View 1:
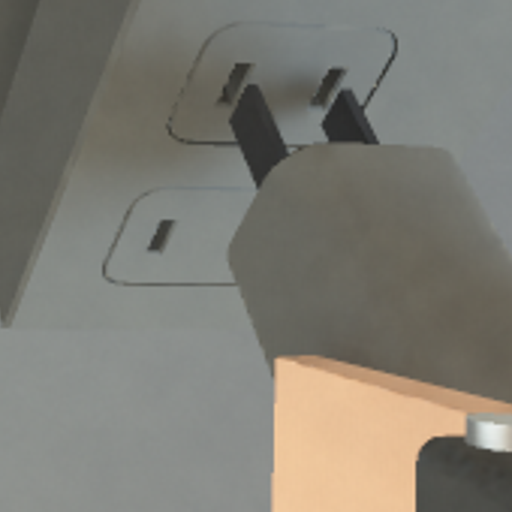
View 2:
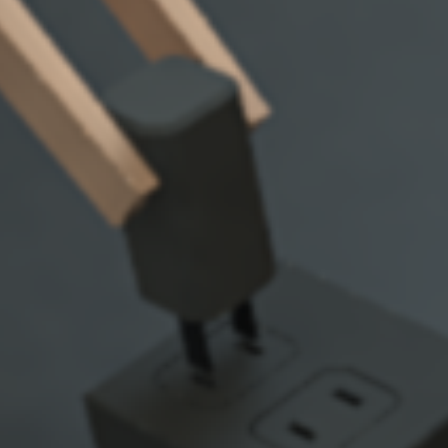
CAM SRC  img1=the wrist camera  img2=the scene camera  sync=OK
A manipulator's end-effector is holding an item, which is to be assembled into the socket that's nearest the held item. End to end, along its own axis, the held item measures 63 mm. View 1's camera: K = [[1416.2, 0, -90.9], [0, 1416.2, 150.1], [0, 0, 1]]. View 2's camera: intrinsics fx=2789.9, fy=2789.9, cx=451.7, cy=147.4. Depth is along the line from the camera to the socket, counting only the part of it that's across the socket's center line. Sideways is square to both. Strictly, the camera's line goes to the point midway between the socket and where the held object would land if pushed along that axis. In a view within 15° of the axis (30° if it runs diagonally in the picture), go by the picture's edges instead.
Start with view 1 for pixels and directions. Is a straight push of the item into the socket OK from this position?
Yes. It's lined up and straight, so guide it straight in.
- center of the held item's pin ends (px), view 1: (289, 102)
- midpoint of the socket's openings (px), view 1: (281, 87)
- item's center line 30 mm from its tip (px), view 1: (378, 293)
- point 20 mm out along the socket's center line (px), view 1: (337, 207)
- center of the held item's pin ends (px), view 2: (224, 352)
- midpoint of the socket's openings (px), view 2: (226, 363)
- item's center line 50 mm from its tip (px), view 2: (178, 147)
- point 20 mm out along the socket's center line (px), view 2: (208, 284)
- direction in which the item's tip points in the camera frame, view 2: [0.13, 0.83, 0.54]
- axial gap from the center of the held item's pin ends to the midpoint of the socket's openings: 3 mm
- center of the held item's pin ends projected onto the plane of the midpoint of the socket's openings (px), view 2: (226, 363)
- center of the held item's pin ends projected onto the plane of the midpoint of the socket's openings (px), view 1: (281, 87)
